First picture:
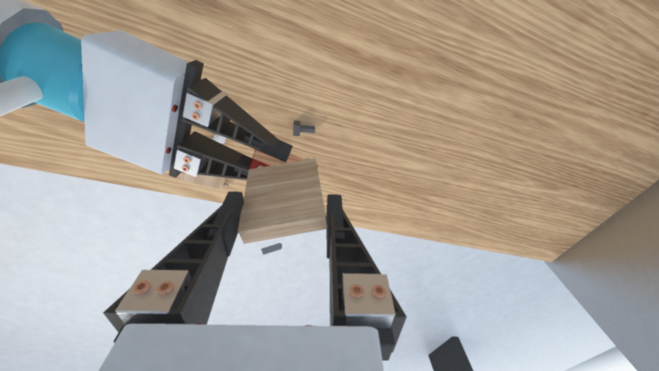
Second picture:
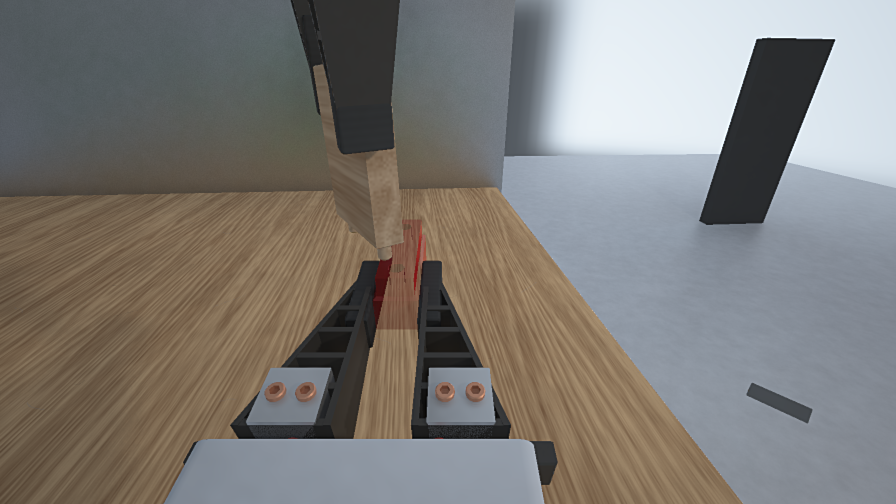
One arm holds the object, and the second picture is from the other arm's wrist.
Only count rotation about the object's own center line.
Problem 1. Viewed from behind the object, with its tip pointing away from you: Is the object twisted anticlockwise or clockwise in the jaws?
anticlockwise
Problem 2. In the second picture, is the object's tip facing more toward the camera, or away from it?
away
